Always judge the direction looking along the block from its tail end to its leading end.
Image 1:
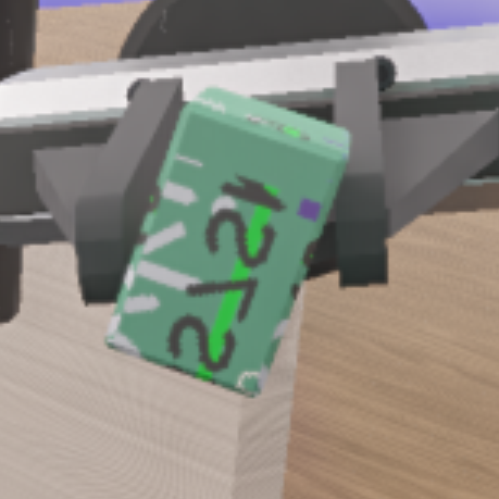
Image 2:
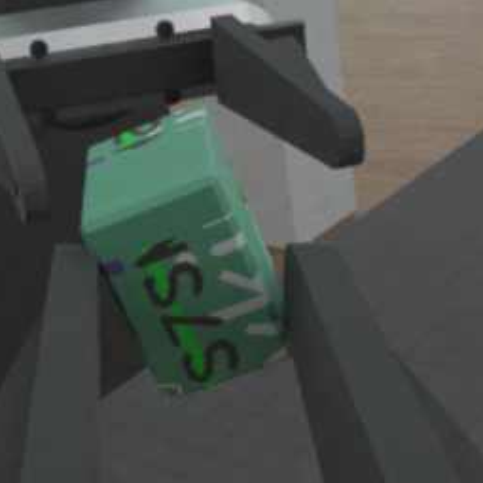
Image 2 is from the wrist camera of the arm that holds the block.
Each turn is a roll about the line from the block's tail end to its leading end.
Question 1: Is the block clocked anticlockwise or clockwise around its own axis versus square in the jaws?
Anticlockwise
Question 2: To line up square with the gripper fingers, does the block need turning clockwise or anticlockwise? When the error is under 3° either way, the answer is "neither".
Clockwise
